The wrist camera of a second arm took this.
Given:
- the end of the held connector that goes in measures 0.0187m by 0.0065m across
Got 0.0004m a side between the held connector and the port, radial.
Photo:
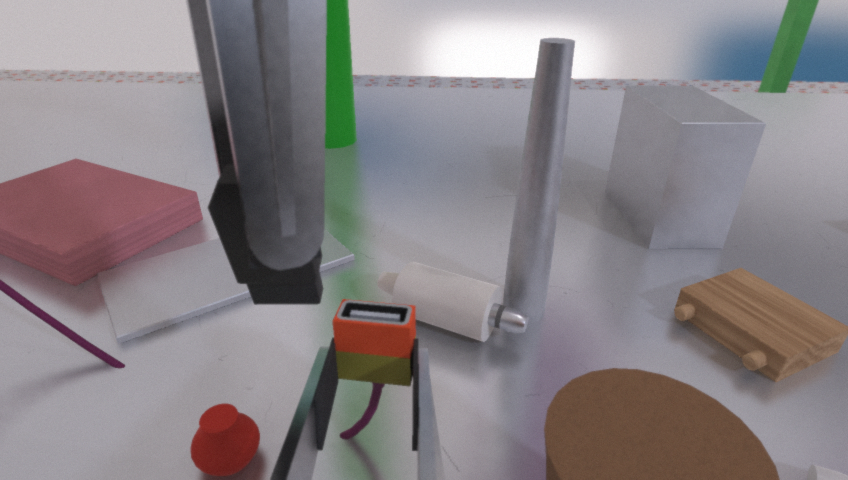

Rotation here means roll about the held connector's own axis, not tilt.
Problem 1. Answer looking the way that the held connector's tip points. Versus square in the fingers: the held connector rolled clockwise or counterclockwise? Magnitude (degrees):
Clockwise, 32.6°
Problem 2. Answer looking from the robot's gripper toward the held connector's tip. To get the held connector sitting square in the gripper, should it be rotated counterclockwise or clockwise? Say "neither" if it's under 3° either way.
Counterclockwise
